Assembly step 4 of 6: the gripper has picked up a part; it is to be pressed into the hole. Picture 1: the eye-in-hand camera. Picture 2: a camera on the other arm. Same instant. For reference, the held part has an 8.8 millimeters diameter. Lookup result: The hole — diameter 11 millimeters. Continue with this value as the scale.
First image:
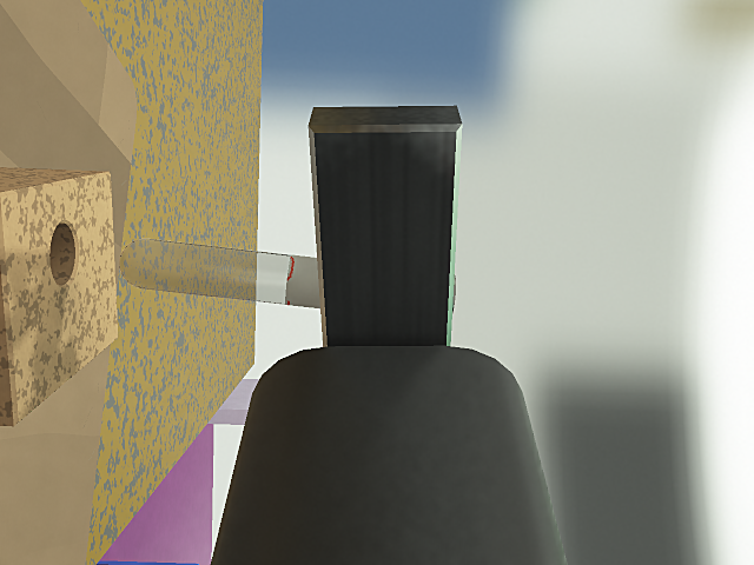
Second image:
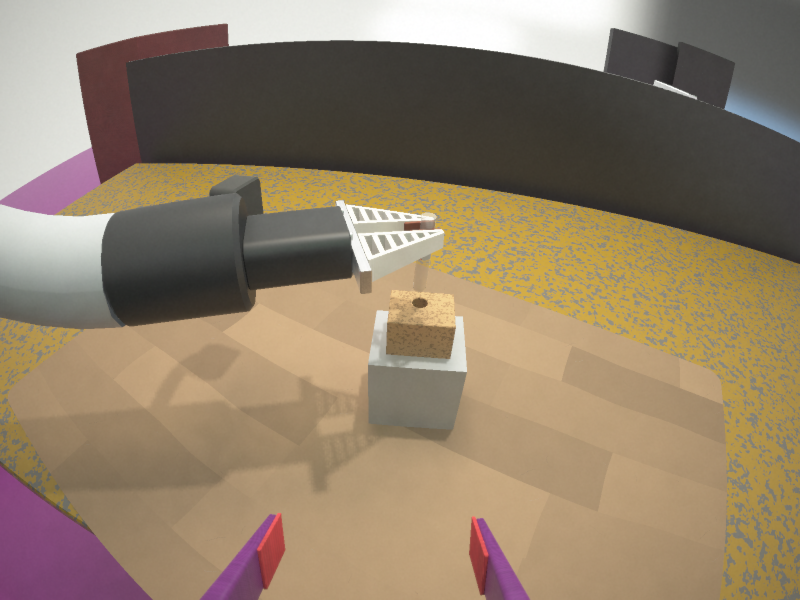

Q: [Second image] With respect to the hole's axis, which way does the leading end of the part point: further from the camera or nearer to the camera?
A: further
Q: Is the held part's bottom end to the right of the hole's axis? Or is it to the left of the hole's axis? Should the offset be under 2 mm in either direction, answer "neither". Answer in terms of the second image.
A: neither
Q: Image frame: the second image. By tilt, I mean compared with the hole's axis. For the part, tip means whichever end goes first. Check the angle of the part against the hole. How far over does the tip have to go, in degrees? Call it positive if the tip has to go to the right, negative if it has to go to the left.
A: +2°
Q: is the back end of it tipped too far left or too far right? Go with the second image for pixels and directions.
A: right
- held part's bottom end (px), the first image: (120, 260)
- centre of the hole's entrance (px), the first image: (65, 254)
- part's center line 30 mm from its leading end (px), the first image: (293, 280)
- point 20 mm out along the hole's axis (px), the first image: (179, 258)
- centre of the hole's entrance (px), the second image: (419, 302)
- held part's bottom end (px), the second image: (418, 290)
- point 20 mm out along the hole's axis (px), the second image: (422, 278)
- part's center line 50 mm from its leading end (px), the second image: (427, 228)
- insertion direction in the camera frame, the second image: [-0.05, 0.79, 0.61]
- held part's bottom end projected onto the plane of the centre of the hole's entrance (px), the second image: (417, 302)
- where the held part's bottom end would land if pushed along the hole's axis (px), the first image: (61, 258)
